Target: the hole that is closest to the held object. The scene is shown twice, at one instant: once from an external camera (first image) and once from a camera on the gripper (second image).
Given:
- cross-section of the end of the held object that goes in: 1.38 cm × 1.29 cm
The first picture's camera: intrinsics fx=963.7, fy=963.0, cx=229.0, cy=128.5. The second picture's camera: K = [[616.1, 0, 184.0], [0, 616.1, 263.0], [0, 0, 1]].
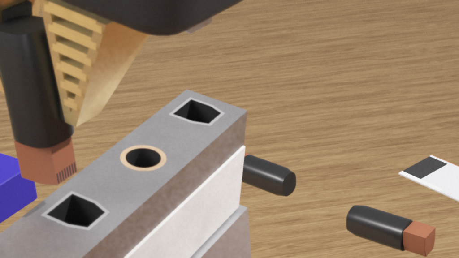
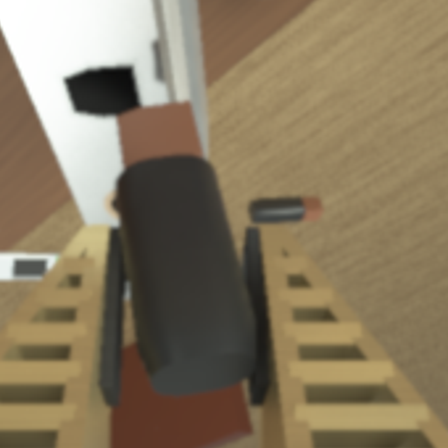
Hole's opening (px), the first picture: (77, 211)
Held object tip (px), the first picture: (51, 173)
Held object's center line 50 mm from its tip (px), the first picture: (23, 26)
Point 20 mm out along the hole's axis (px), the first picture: (77, 159)
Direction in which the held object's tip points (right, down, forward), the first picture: [0.08, 0.88, 0.47]
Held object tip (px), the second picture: (154, 129)
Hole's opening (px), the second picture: (103, 93)
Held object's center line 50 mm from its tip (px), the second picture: (203, 372)
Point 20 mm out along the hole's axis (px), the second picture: (95, 171)
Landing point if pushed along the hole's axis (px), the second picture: (155, 90)
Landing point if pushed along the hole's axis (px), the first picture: (52, 199)

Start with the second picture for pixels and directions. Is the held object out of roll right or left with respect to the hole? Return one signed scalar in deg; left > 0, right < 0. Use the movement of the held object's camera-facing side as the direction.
-6

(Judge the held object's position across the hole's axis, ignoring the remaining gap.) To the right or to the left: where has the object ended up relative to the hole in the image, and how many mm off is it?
To the right, 10 mm

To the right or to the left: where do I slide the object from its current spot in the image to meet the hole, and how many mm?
To the left, 10 mm

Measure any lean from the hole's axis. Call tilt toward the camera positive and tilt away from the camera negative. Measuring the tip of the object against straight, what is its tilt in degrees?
-3°

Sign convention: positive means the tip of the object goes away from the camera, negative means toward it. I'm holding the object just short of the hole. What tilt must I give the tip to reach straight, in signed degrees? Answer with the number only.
-3

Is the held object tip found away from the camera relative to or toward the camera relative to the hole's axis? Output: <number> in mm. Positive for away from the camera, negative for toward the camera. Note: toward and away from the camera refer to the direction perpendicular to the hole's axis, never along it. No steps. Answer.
-2

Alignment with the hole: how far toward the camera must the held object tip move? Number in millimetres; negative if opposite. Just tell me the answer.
-2

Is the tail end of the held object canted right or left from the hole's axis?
Right

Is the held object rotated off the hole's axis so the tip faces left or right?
Left
